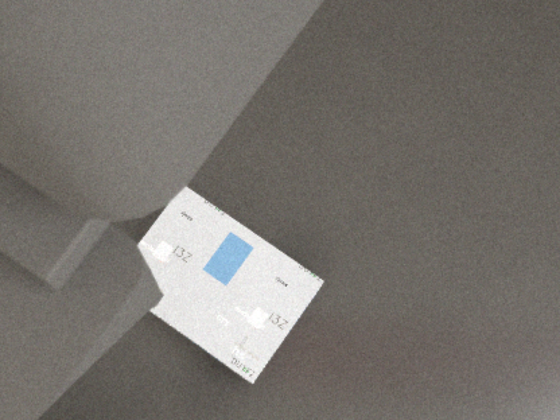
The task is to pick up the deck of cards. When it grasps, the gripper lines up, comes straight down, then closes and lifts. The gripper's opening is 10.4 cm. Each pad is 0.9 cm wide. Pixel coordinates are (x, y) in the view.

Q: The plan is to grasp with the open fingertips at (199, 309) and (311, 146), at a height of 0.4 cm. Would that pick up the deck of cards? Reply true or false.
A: false
